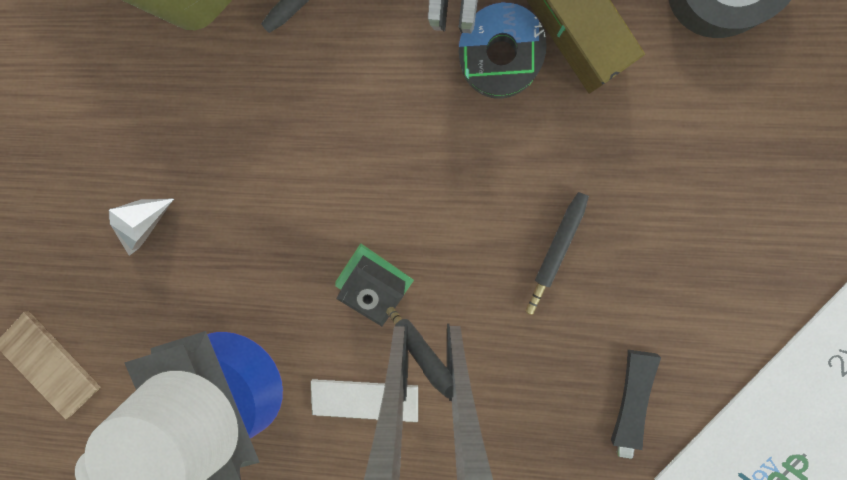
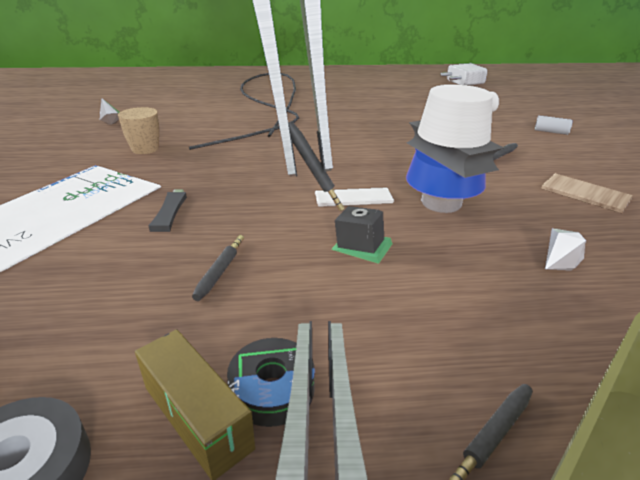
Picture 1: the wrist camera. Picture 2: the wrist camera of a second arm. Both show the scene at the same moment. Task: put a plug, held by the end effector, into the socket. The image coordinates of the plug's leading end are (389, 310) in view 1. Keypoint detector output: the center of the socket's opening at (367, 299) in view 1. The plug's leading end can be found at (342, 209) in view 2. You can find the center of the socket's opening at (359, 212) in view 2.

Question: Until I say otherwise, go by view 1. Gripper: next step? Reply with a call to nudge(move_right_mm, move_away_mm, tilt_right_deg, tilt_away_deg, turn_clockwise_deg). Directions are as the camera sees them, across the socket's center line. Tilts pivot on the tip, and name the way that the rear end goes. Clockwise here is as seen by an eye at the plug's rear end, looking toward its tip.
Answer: nudge(-9.7, -1.6, -25, 0, 0)
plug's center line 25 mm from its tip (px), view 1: (413, 342)
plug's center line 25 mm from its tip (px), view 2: (318, 171)
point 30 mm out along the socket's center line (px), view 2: (355, 160)
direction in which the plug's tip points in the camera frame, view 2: [0.52, 0.77, 0.37]
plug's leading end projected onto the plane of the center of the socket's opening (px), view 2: (342, 211)
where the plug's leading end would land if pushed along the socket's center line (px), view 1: (390, 309)
